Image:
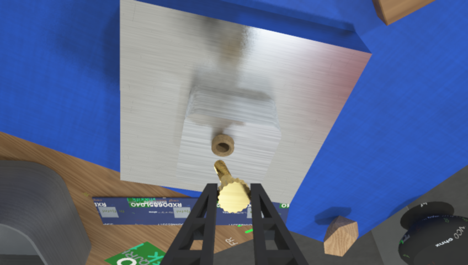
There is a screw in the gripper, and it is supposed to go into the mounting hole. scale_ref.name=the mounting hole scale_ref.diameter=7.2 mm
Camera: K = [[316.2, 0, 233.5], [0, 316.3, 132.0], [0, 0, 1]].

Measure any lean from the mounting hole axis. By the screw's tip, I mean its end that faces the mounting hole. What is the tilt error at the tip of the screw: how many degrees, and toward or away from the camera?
23° away from the camera
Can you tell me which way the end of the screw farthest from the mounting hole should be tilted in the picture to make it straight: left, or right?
Left
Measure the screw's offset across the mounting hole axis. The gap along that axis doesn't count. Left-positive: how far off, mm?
1.4 mm
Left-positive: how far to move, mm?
-1.4 mm
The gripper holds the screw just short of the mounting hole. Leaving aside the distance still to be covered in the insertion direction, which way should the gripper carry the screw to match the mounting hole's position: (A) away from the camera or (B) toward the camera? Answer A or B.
B
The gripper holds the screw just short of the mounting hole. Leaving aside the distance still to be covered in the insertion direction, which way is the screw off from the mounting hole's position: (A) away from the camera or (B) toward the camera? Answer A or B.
A
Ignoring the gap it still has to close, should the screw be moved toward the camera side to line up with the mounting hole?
Yes
